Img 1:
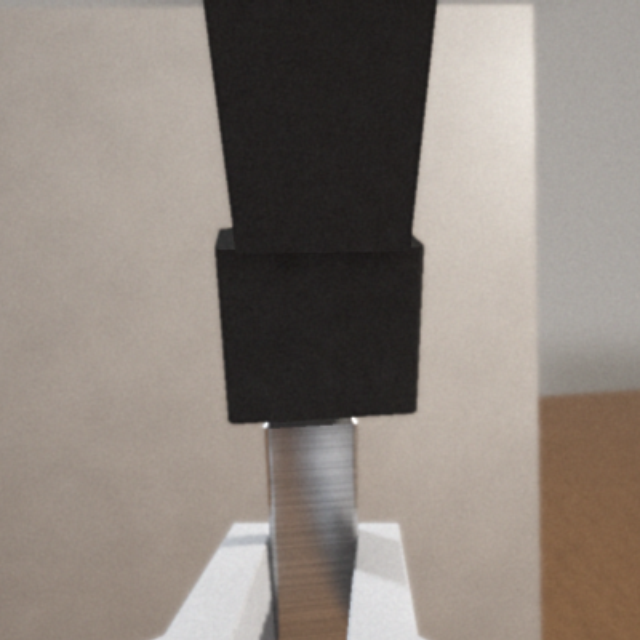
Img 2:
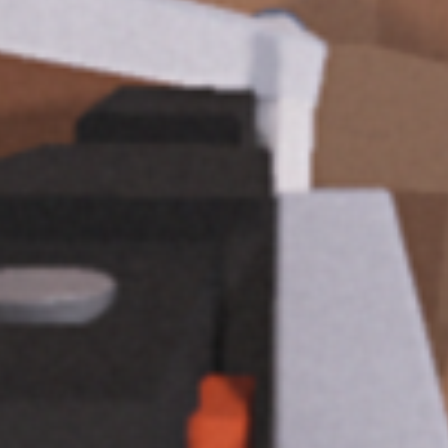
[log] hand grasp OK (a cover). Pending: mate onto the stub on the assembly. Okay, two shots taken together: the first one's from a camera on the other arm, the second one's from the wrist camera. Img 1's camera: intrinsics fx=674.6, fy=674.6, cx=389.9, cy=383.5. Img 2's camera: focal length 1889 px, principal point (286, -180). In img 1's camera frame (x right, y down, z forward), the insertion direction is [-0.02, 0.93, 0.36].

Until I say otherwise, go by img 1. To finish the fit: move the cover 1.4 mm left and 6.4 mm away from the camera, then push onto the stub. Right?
No. Tilt the cover's rear end 2.1 degrees away from the camera, pivoting on its leading end. Then make that move, and slide it straight on.
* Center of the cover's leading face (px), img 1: (320, 399)
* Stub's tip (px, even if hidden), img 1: (311, 417)
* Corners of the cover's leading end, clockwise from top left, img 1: (230, 384), (398, 376), (418, 415), (227, 426)
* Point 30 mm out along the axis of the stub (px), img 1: (305, 198)
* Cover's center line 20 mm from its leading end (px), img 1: (318, 245)
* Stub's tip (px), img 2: (260, 199)
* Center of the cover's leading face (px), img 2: (184, 219)
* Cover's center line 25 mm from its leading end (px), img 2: (151, 277)
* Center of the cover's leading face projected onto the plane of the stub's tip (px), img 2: (187, 209)
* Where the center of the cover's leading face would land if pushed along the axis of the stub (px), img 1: (321, 436)
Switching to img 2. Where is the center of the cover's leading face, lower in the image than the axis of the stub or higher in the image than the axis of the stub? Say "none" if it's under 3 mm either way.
none
